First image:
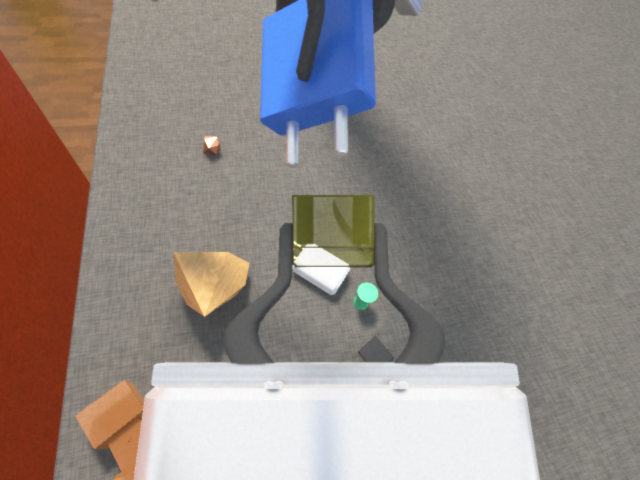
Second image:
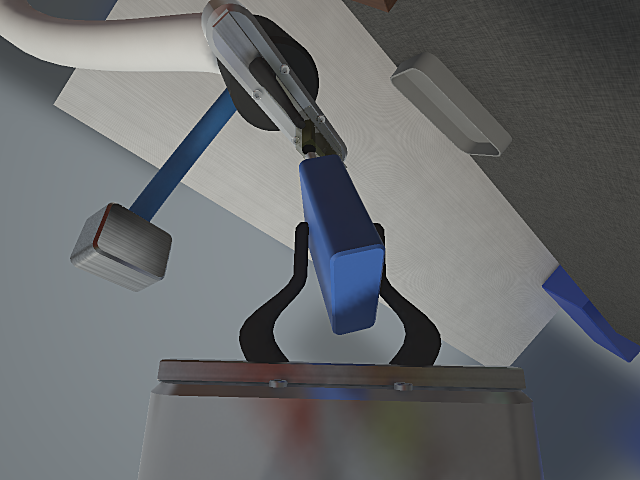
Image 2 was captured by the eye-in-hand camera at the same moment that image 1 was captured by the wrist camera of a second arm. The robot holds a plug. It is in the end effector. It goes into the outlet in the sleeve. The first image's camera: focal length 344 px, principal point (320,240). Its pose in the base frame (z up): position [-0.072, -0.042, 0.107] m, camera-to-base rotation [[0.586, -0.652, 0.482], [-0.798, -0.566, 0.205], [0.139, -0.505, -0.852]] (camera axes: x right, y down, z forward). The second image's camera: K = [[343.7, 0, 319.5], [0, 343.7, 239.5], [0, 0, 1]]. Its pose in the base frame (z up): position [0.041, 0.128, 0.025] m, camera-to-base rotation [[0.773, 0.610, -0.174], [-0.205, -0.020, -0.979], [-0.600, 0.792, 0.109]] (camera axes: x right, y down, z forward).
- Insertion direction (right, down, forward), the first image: [0.00, 1.00, 0.05]
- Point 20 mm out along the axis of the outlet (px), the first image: (333,135)
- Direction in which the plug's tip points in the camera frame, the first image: [0.00, 0.98, -0.18]
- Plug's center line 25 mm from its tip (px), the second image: (327,219)
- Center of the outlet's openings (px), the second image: (321,165)
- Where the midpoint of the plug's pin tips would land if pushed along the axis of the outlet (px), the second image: (311,157)
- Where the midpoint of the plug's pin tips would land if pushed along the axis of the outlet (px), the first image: (315,195)
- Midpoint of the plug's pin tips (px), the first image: (315,160)
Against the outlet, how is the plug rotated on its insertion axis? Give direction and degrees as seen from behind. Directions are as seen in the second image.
Clockwise 30°
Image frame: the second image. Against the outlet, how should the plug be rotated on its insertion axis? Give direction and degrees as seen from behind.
Anticlockwise 30°
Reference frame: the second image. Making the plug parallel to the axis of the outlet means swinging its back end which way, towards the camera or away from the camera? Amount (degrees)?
7° away
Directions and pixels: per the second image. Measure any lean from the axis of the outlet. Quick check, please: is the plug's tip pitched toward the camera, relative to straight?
No
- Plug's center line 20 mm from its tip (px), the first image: (315,105)
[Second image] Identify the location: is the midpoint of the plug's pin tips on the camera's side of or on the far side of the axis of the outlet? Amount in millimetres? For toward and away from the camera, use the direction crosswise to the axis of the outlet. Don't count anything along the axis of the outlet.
4.4 mm to the camera's side
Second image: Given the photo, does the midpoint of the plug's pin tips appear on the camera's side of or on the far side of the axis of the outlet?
Camera's side
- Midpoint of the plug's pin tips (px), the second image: (312,177)
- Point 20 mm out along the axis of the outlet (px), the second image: (323,199)
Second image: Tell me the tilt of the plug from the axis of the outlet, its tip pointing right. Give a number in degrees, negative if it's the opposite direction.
-11
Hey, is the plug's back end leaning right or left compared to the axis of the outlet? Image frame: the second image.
Right
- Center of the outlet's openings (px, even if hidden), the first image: (333,195)
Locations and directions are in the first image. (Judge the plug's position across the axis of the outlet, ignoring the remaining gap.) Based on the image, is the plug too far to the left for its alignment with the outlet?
Yes
